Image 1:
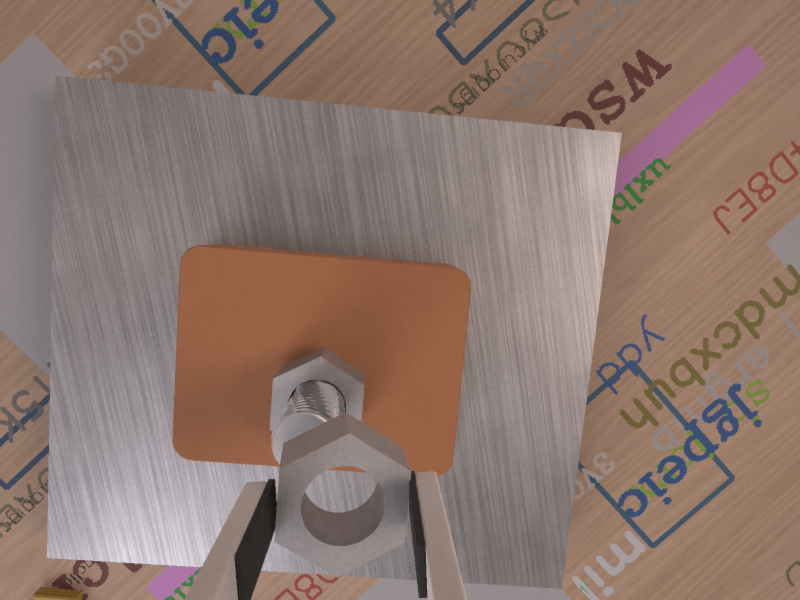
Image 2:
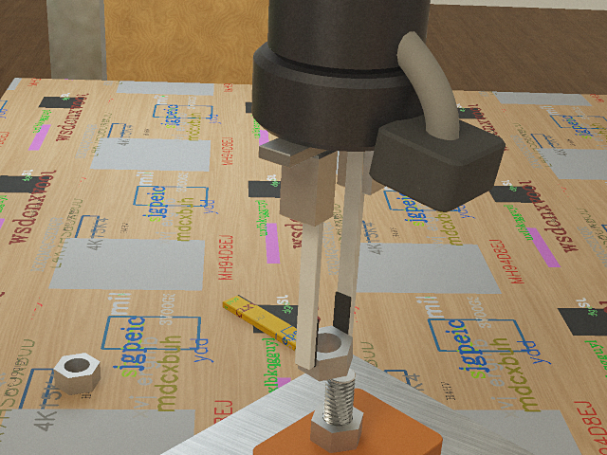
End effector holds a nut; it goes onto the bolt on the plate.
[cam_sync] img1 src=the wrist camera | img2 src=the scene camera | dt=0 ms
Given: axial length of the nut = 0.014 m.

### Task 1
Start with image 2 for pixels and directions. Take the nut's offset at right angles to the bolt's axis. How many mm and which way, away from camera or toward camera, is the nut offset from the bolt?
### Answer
5.1 mm toward the camera.
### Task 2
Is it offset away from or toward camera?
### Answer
Toward
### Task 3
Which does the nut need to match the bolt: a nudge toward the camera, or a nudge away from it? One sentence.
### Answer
It needs a nudge away from the camera.
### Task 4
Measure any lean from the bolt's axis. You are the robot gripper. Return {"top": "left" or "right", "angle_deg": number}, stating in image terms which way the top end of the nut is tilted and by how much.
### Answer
{"top": "left", "angle_deg": 3.3}
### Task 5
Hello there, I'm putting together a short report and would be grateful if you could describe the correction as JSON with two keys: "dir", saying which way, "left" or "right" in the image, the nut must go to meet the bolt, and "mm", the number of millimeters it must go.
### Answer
{"dir": "right", "mm": 8.5}
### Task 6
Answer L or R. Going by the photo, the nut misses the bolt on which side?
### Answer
L
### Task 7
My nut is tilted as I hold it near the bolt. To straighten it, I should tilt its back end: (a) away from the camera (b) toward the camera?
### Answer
a
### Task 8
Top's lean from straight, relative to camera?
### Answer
5.3° toward the camera.
